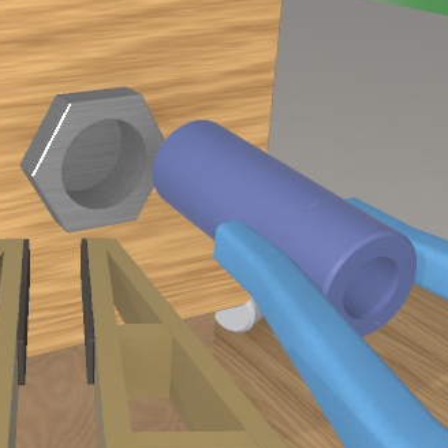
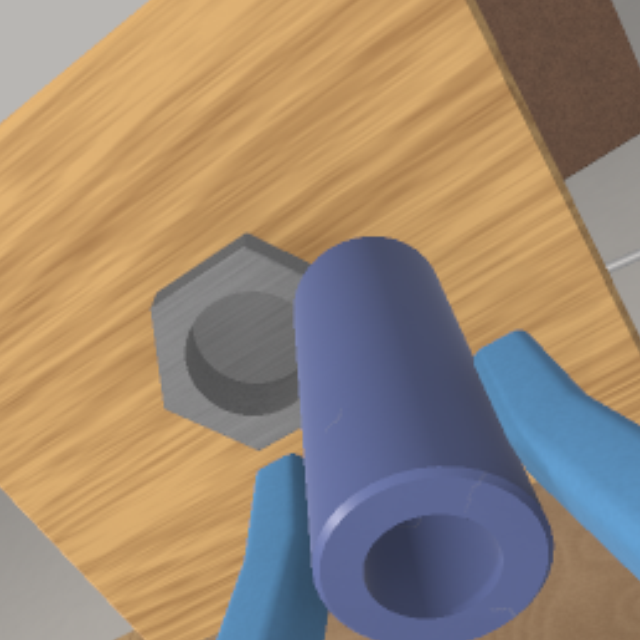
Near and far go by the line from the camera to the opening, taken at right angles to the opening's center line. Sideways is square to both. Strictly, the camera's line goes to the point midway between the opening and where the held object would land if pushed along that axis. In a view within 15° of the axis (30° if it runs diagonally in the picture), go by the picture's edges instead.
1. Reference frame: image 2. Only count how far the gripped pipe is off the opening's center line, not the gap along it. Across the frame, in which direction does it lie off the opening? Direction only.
right

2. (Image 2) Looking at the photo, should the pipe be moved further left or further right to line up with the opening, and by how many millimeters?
Further left, 22.8 mm

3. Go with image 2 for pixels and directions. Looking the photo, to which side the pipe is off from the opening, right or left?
Right

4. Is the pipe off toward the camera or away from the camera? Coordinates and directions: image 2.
toward the camera

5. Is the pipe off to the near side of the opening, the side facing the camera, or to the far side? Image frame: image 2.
near

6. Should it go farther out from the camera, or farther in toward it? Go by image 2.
Farther out from the camera, 11.9 mm.

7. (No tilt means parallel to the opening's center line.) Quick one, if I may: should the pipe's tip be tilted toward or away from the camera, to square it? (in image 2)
Away

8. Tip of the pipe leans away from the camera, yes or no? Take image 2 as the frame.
No

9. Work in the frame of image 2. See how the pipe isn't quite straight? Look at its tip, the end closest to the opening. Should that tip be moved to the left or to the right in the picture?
Right

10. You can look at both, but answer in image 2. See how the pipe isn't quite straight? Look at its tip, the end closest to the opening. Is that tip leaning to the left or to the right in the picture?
Left
